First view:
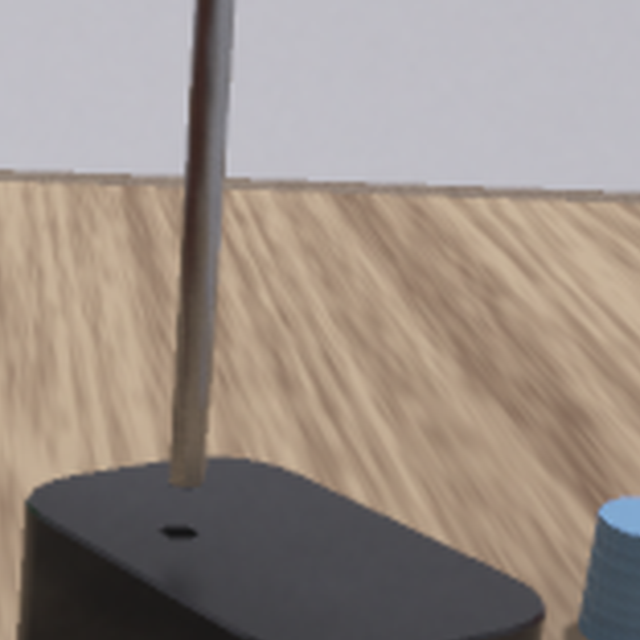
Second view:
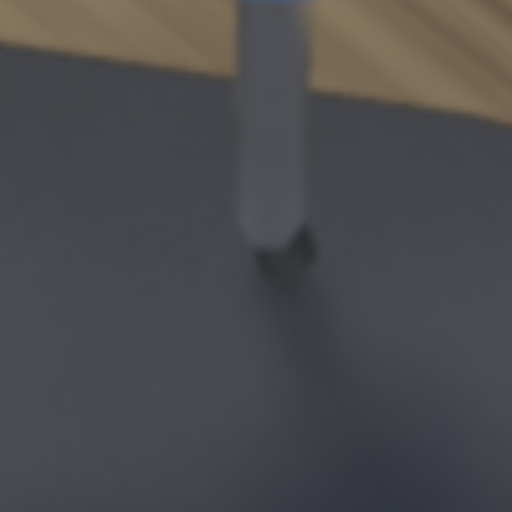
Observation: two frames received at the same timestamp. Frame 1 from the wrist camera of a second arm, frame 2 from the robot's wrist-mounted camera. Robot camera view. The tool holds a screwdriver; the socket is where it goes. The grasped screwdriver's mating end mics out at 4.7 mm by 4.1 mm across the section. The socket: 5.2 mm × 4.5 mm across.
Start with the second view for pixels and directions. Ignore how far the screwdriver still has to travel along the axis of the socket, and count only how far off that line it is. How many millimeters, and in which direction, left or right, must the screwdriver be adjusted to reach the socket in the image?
0.7 mm, right
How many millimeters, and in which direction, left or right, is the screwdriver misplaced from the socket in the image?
0.7 mm, left
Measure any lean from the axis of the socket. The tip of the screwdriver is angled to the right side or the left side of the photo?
It is angled to the left side.
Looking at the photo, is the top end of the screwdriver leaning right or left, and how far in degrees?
Right, 3°
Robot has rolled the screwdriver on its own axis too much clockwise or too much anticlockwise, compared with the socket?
anticlockwise
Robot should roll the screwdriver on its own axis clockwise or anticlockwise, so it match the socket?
clockwise
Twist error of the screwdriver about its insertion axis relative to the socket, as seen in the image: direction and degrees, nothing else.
counterclockwise 12°
